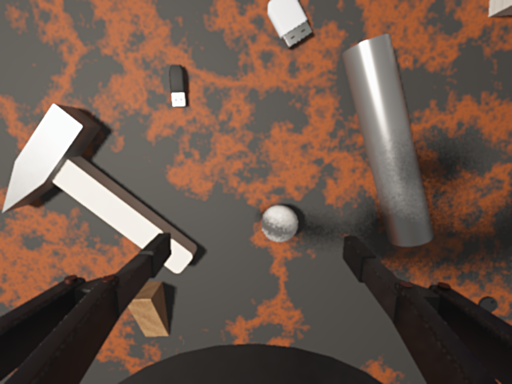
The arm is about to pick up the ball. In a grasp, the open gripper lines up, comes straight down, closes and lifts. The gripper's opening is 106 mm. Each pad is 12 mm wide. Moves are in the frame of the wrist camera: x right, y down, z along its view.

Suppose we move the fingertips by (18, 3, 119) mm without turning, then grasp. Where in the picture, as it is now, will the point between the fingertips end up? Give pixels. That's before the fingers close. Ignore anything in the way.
(273, 227)

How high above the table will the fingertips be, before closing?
11 mm

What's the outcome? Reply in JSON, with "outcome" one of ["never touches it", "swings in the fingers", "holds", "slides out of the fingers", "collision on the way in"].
{"outcome": "holds"}

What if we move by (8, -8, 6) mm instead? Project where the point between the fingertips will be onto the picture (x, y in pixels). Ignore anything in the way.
(269, 230)

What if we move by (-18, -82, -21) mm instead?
(223, 101)

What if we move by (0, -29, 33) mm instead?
(256, 197)

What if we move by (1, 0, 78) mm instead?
(257, 229)

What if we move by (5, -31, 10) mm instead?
(264, 195)

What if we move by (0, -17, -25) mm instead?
(257, 223)

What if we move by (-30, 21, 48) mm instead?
(219, 260)

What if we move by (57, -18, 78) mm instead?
(320, 208)
